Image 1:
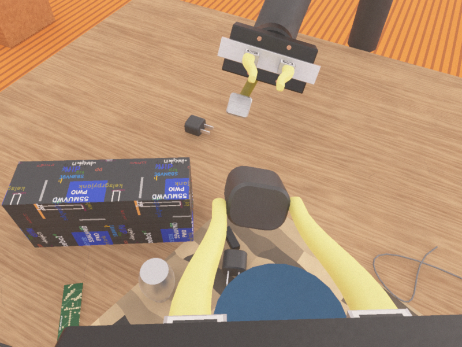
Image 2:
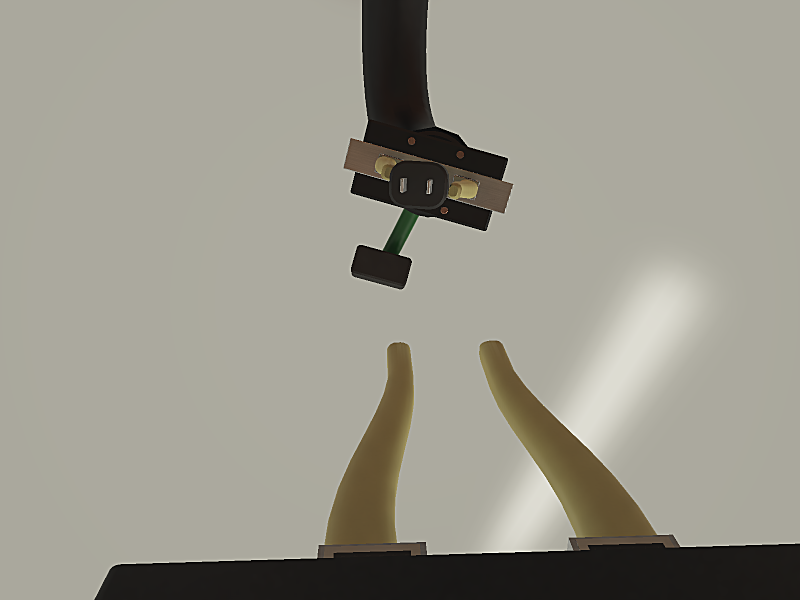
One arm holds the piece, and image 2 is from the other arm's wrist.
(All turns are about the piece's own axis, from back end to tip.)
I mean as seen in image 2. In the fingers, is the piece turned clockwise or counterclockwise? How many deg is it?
Counterclockwise, 12 deg

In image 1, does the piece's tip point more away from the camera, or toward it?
Away
